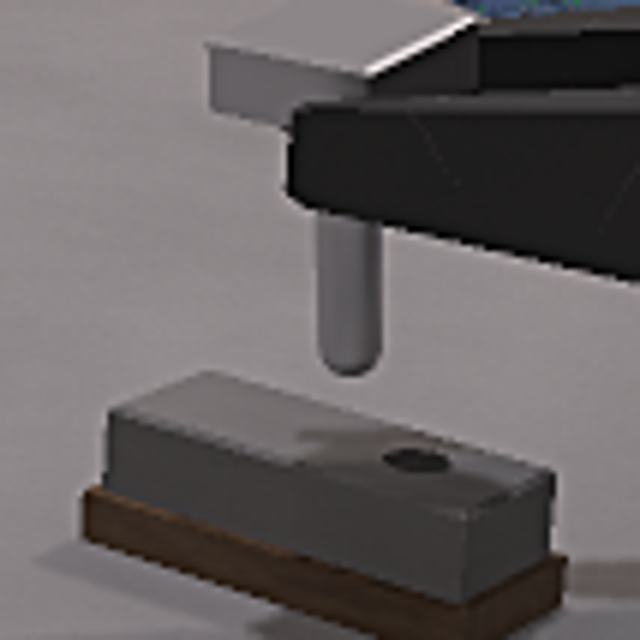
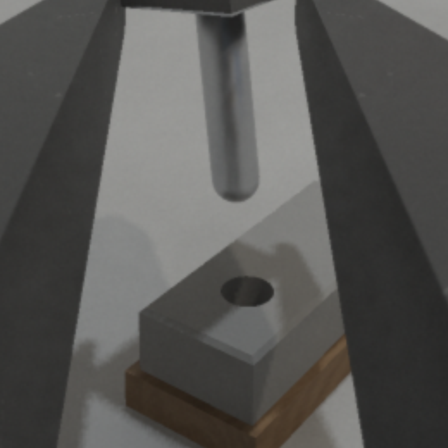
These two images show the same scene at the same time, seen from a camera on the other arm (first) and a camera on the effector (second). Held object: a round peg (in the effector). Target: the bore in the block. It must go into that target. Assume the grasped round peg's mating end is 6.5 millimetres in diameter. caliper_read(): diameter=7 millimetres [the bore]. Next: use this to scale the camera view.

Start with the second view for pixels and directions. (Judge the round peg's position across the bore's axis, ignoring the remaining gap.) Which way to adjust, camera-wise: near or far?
Near.
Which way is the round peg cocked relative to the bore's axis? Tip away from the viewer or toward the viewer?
Toward
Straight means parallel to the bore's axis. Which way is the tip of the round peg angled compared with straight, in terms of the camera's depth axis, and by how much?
Toward the camera, 6°
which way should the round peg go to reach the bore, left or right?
right
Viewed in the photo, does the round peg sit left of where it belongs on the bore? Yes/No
Yes
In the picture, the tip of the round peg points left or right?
right
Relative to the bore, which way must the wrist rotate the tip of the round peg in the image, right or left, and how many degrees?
Left, 6 degrees
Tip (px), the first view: (351,374)
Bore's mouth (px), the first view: (418,461)
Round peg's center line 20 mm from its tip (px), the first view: (346,183)
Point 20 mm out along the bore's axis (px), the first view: (437,269)
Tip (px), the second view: (237,200)
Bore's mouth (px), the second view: (247,291)
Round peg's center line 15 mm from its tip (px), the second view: (227,93)
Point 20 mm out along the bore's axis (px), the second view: (249,153)
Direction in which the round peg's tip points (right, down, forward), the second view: [0.09, 0.97, 0.21]
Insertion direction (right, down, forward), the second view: [0.00, 0.95, 0.32]
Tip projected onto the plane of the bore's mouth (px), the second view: (237,259)
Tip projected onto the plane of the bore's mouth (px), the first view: (343,461)
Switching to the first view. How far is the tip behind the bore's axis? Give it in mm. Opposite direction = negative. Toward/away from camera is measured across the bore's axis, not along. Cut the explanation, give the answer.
-1.9
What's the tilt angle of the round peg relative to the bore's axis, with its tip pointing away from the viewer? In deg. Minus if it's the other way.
6
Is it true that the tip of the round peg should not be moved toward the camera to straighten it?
No
